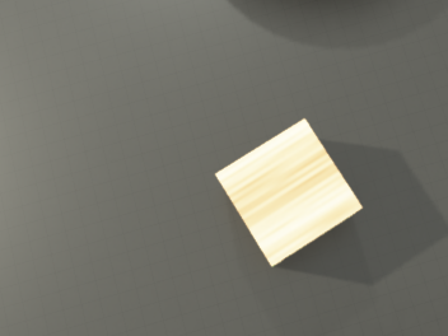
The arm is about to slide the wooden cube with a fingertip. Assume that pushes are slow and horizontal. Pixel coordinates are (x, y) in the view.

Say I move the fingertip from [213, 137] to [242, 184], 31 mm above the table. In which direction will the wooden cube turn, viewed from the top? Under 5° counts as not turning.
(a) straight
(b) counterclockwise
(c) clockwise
b
